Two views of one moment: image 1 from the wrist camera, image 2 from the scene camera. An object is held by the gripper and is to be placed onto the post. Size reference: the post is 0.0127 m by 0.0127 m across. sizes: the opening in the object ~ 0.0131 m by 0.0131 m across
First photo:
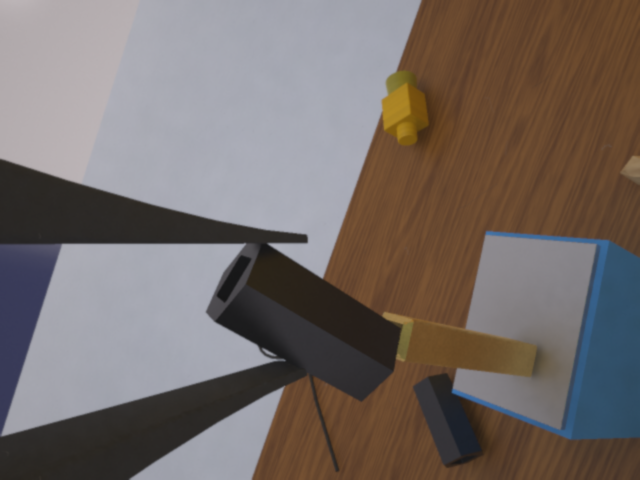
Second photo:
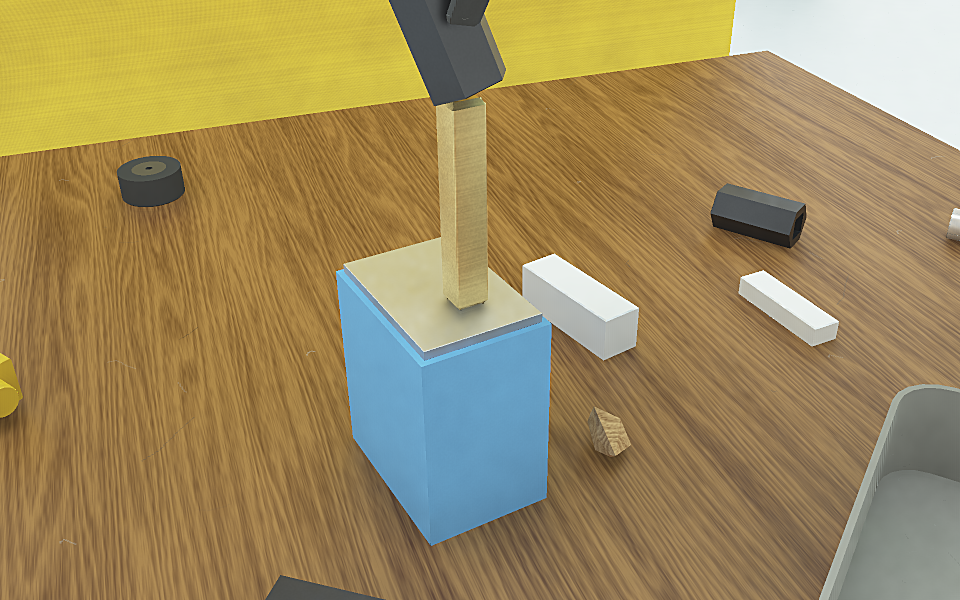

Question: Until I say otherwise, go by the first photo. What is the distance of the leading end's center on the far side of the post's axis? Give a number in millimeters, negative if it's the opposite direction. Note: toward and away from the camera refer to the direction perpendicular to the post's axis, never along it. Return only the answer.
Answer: 1.6

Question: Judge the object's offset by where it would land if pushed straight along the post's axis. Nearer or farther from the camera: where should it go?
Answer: nearer

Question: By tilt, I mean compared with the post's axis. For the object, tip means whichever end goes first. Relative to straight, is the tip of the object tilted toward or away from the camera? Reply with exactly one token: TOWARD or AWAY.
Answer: TOWARD

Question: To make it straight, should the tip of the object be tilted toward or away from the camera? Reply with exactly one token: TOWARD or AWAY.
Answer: AWAY

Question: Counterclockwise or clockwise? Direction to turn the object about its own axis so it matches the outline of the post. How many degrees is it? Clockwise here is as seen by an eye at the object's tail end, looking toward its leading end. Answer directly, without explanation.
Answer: Counterclockwise, 4.0°

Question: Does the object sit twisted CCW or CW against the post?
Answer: It sits twisted 4.0° CW.

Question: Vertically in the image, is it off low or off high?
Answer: Low

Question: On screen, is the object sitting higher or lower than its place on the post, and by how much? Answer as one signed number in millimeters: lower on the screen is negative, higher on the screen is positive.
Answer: -7.7 mm
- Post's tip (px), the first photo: (389, 335)
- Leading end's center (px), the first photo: (371, 358)
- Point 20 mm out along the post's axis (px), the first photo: (341, 326)
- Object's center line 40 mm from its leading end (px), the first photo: (259, 293)
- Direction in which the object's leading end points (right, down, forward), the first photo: [0.79, 0.52, 0.34]
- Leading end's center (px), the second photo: (470, 88)
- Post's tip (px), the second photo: (460, 95)
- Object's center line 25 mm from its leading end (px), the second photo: (439, 13)
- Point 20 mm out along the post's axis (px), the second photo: (459, 35)
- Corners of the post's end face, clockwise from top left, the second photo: (438, 93), (466, 88), (482, 97), (454, 103)
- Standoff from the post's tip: 5.1 mm
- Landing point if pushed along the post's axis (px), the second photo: (471, 103)
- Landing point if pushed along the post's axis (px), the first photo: (382, 360)

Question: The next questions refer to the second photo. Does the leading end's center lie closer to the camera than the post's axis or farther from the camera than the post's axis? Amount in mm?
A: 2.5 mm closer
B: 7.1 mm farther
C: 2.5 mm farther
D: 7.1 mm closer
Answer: D

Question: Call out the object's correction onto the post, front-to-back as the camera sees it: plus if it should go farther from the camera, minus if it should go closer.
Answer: +7.1 mm

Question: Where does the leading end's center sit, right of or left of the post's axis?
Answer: Right

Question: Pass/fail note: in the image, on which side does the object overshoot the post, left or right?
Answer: Right
